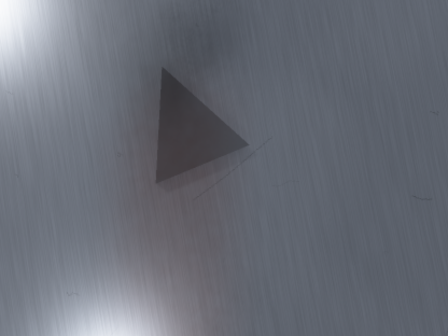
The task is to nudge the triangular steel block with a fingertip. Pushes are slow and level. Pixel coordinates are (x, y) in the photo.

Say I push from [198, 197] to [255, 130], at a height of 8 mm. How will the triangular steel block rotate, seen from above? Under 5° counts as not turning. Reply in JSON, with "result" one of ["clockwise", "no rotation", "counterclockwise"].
{"result": "counterclockwise"}
